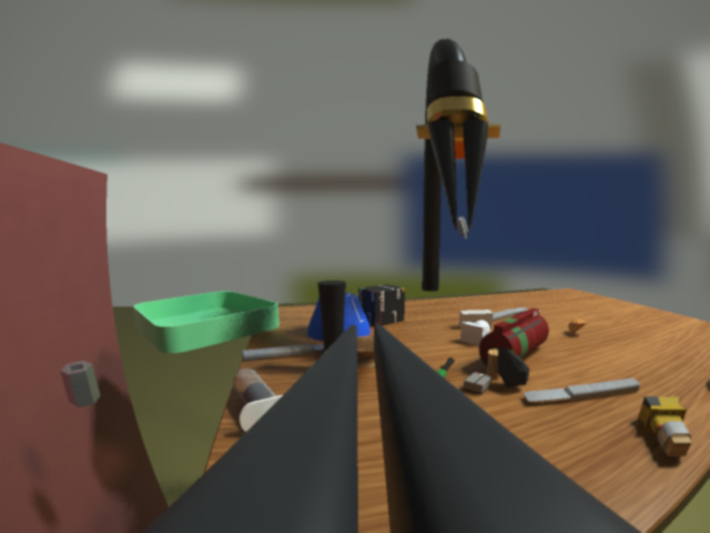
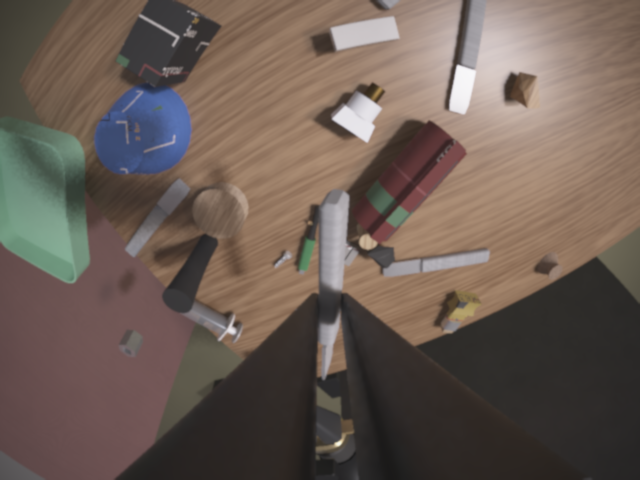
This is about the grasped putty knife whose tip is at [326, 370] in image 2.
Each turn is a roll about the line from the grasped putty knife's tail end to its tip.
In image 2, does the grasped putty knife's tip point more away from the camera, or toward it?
away
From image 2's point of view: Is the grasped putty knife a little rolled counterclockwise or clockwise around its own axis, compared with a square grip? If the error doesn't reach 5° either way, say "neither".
clockwise
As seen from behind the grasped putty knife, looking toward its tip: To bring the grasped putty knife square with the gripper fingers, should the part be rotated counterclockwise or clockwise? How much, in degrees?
counterclockwise, 16°
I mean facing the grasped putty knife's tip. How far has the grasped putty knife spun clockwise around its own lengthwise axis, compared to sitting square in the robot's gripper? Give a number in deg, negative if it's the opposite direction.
-16
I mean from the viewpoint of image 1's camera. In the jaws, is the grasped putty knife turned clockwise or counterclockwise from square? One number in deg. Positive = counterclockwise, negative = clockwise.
16
